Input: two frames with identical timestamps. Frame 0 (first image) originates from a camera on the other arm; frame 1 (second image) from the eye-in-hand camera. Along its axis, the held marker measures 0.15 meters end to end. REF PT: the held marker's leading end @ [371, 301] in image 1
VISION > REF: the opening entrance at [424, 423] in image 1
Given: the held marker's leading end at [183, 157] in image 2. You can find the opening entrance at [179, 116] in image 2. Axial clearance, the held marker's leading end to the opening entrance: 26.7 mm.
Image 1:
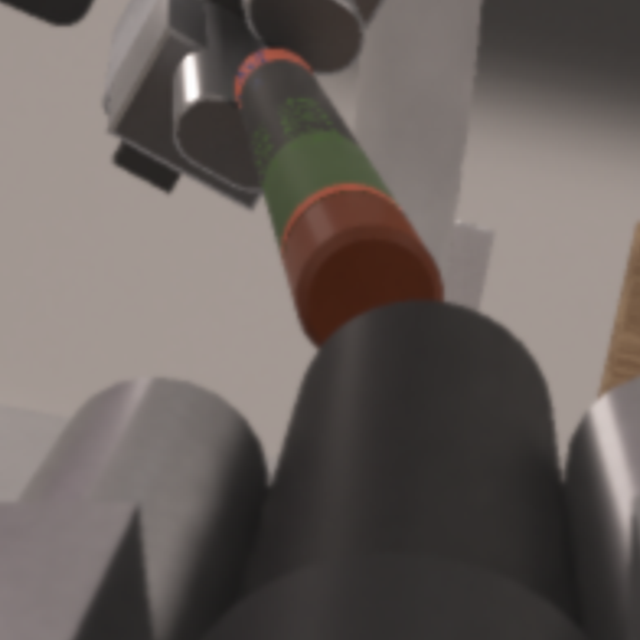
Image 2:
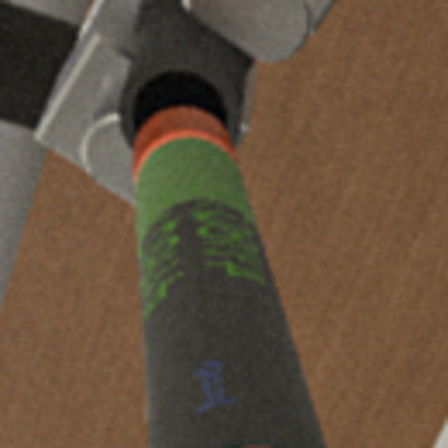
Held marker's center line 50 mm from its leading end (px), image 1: [317, 181]
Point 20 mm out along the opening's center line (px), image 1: [431, 328]
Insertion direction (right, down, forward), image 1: [-0.02, 0.39, -0.92]
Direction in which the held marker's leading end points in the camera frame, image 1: [0.18, 0.36, -0.92]
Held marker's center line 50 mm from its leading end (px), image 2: [204, 272]
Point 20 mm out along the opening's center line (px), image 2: [168, 170]
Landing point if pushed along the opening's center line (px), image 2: [197, 86]
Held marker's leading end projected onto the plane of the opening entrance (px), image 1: [347, 421]

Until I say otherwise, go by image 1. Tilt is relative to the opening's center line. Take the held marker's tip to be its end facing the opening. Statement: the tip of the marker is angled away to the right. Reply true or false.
true

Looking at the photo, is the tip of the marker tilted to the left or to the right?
To the right.

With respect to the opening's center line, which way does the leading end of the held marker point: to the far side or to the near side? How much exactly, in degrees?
Near side, 3°

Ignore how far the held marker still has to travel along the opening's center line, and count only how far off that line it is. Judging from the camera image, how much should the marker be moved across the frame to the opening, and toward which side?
5 mm toward the right
